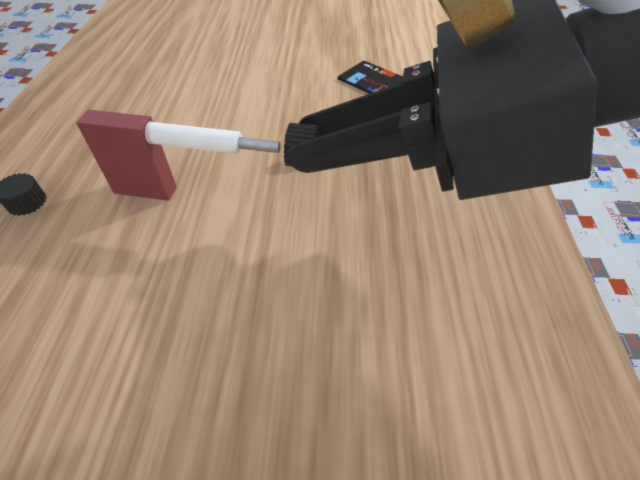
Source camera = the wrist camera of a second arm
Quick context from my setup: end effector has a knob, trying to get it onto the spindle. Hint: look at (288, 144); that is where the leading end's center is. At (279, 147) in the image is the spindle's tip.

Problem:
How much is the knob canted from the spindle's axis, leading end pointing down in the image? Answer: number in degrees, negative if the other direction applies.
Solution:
0
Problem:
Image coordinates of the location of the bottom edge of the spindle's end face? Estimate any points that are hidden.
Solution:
(278, 153)
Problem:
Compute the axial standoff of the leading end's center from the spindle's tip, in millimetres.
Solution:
6 mm
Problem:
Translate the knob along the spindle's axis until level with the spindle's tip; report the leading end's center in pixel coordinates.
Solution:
(279, 143)
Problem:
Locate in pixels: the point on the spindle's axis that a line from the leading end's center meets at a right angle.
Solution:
(287, 148)
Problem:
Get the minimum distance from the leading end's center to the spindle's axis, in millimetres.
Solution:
3 mm
